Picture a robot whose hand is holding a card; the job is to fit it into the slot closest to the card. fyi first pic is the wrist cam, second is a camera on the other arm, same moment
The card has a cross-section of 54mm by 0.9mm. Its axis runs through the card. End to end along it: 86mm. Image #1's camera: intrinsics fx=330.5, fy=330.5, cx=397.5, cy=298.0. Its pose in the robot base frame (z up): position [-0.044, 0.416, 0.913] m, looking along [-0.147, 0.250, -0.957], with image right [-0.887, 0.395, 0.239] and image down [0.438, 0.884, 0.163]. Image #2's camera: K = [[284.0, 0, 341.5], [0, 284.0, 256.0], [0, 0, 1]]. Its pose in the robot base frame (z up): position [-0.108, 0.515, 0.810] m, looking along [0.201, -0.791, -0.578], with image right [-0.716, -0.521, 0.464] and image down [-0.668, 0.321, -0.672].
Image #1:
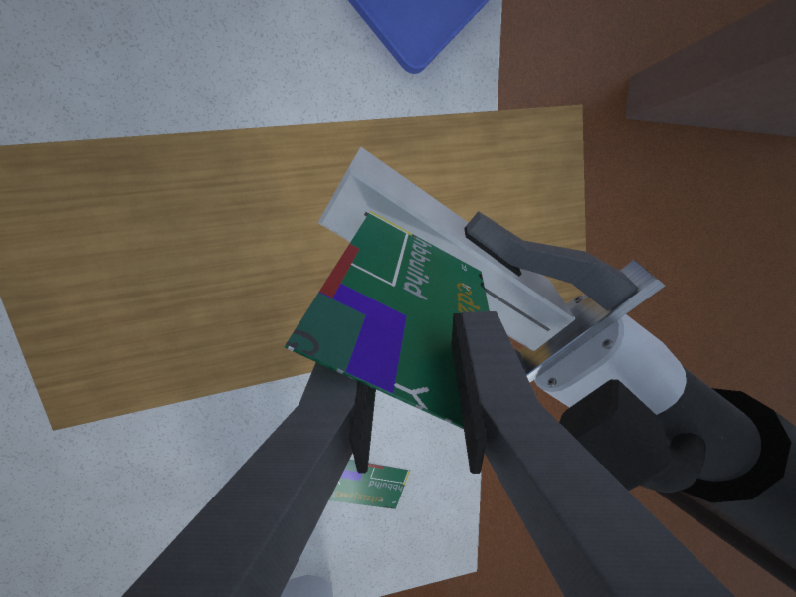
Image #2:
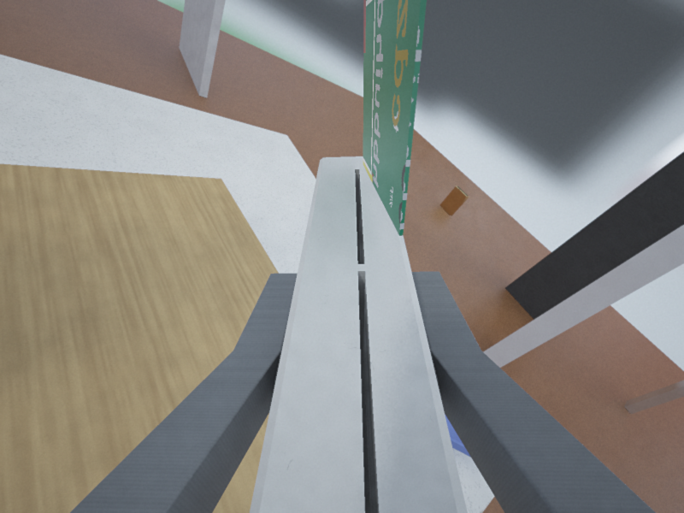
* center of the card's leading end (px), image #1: (426, 242)
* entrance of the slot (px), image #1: (417, 246)
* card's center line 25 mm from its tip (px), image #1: (423, 269)
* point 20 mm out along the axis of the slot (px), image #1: (418, 269)
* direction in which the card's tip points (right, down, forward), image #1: [0.12, -0.52, 0.84]
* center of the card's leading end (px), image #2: (377, 191)
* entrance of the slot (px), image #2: (358, 205)
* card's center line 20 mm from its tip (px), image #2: (380, 120)
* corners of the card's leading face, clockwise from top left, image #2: (363, 166), (365, 166), (401, 233), (397, 233)
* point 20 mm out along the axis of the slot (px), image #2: (358, 142)
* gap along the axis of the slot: 5.1 mm
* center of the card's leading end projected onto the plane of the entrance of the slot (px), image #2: (377, 206)
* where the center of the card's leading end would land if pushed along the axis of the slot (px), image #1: (426, 237)
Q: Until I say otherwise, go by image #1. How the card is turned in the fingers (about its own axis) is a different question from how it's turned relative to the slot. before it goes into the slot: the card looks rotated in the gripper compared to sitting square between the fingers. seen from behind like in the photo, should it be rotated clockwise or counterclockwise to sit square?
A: counterclockwise
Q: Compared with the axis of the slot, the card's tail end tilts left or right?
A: left
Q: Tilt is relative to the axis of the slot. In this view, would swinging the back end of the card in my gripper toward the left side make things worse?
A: Yes
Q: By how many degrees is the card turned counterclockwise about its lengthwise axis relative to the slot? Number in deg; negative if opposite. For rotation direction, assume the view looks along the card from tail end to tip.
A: +7
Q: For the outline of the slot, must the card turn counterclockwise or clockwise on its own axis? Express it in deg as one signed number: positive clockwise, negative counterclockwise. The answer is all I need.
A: +7
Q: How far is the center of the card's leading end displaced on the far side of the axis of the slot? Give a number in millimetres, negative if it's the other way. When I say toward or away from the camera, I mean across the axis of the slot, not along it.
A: -4.2
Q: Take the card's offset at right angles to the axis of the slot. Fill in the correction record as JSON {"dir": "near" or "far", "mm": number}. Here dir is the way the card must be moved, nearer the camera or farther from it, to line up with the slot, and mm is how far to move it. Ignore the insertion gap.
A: {"dir": "far", "mm": 4.2}
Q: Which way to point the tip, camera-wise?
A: Toward the camera.
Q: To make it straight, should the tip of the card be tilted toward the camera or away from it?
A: The tip should be tilted 4° toward the camera.
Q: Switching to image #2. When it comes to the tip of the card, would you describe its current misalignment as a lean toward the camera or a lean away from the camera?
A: Toward
